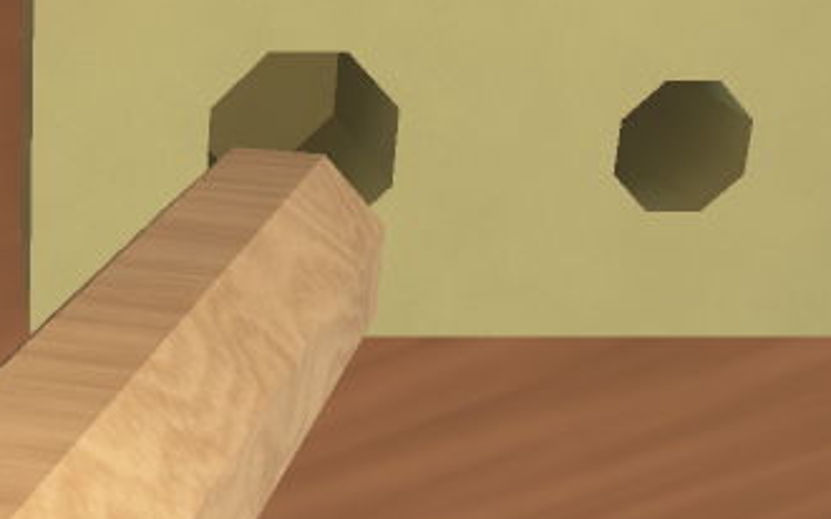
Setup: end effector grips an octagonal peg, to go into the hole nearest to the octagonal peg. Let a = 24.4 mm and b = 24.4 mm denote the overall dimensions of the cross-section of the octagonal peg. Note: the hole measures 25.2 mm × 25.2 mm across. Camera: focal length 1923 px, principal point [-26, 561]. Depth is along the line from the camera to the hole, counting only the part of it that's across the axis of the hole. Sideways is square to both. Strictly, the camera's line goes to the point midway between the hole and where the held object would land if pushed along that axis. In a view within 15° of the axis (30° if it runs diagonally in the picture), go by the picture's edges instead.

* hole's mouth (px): [302, 147]
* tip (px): [271, 258]
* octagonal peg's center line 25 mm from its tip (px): [217, 326]
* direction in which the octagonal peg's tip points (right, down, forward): [0.35, -0.41, 0.84]
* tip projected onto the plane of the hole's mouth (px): [222, 162]

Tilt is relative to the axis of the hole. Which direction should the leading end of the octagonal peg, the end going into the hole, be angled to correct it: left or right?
left

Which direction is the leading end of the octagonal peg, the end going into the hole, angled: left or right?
right

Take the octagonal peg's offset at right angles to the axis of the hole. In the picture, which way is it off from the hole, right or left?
left

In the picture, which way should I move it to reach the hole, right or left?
right
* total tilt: 20.5 degrees
